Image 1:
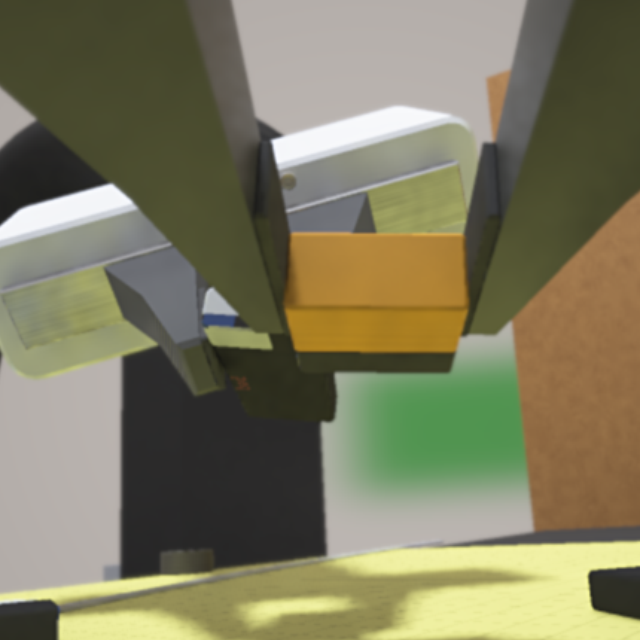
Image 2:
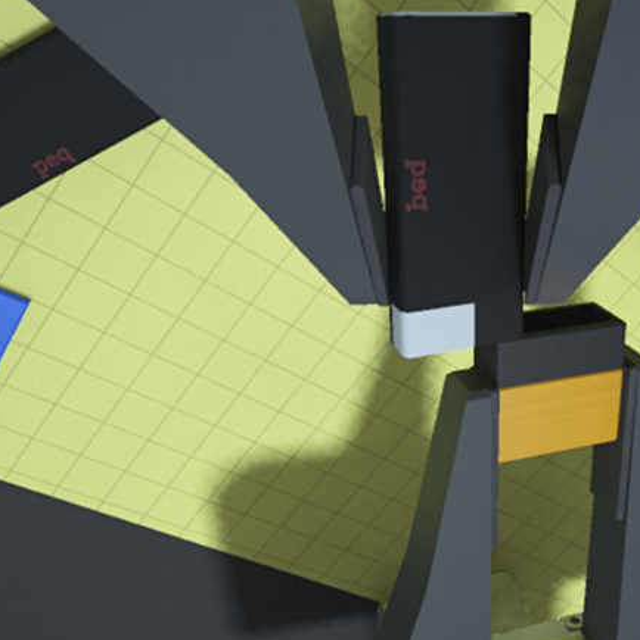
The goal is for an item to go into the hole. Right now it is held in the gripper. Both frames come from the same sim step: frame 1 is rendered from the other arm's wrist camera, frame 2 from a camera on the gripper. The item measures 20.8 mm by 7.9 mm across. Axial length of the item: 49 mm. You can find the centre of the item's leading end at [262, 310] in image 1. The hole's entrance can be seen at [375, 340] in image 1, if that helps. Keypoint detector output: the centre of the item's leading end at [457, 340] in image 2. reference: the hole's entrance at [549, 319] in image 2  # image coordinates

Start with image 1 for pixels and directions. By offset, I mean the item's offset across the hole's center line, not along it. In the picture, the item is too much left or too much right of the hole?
Too much left

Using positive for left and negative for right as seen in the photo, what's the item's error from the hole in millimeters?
+18.1 mm

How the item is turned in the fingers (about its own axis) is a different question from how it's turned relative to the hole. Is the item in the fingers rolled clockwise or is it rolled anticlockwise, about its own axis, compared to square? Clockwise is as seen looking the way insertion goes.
Anticlockwise

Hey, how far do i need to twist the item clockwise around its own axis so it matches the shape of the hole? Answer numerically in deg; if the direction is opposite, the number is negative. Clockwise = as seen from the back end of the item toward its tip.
4

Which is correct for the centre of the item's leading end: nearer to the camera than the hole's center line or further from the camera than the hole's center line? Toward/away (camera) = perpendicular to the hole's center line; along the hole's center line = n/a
Further

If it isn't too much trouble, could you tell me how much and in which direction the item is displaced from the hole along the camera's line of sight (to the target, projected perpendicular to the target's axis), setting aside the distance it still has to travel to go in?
9.4 mm away from the camera

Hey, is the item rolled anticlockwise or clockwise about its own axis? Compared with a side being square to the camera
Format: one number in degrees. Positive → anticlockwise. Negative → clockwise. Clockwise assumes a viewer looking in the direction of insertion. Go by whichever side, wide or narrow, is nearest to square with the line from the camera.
23
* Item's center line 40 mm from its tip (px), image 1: [288, 391]
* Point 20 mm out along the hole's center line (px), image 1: [375, 382]
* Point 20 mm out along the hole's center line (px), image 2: [554, 208]
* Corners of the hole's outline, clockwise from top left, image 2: [484, 318], [591, 304], [615, 320], [502, 336]
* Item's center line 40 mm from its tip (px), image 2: [455, 80]
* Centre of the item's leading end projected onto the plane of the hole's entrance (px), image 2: [457, 347]
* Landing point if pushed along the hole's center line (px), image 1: [261, 307]
